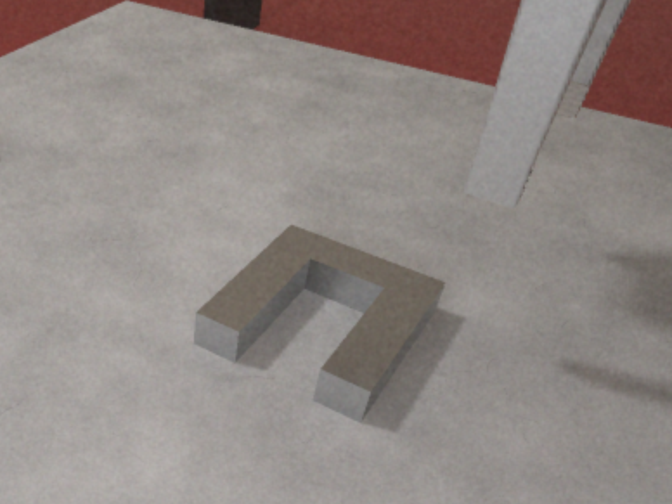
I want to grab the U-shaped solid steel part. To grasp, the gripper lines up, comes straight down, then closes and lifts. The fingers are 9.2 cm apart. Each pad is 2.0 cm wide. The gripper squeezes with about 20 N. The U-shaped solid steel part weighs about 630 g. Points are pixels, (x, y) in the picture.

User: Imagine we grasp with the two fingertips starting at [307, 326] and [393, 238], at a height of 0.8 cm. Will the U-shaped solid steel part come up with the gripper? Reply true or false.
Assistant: true
